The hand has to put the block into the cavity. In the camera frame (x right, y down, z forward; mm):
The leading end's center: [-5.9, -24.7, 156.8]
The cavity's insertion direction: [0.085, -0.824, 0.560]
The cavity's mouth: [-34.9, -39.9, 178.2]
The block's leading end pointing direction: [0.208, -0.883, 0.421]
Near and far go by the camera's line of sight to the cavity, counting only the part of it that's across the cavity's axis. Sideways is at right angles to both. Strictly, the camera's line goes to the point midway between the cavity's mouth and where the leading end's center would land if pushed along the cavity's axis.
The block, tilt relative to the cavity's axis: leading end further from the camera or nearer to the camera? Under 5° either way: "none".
Nearer
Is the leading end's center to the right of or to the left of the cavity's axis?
Right
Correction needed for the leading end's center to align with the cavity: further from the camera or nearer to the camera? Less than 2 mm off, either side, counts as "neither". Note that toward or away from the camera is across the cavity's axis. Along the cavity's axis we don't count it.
Further
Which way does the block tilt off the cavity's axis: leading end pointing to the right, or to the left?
Right
